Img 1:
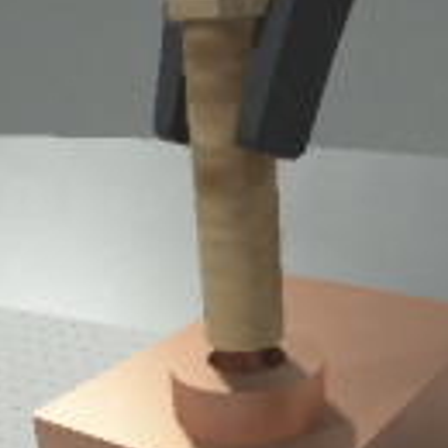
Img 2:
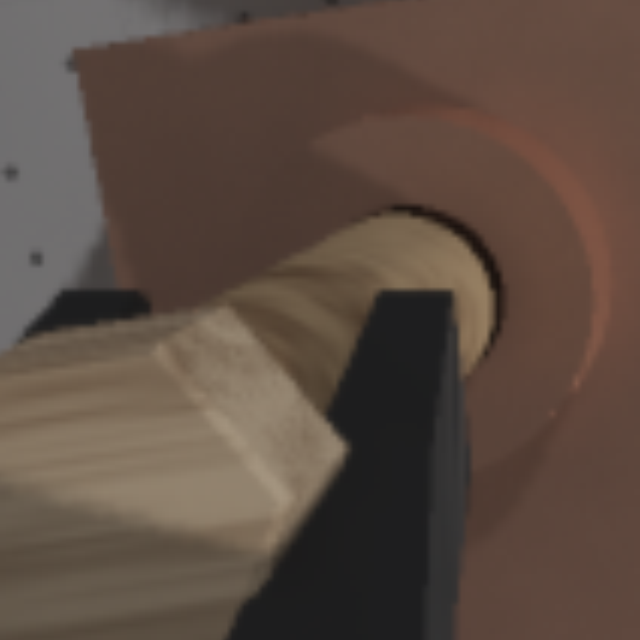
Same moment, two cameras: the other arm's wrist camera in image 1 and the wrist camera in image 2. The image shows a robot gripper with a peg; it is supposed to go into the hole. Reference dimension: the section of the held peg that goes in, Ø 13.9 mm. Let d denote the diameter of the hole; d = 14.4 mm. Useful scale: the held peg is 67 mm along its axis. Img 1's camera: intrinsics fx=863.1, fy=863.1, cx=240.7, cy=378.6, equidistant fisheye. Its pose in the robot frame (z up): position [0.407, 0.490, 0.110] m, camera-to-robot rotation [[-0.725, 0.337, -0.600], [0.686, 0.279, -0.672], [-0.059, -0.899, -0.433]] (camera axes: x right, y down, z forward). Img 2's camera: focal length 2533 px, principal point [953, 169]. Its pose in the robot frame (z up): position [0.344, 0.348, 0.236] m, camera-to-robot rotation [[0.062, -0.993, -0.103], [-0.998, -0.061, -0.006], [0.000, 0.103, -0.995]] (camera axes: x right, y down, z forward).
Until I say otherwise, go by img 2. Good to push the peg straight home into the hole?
Yes. It's lined up and straight, so push it straight in.
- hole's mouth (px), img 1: [246, 357]
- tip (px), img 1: [245, 335]
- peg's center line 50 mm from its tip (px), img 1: [227, 47]
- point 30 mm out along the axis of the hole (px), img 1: [236, 192]
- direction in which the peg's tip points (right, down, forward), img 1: [0.06, 0.90, 0.43]
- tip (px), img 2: [398, 308]
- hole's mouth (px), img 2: [409, 299]
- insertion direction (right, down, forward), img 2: [0.00, -0.10, 0.99]
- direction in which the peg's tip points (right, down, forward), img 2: [0.00, -0.10, 0.99]
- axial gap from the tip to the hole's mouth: 4 mm
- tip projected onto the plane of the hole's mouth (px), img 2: [410, 299]
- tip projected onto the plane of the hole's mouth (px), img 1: [246, 357]

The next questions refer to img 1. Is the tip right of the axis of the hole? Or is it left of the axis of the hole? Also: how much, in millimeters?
0 mm
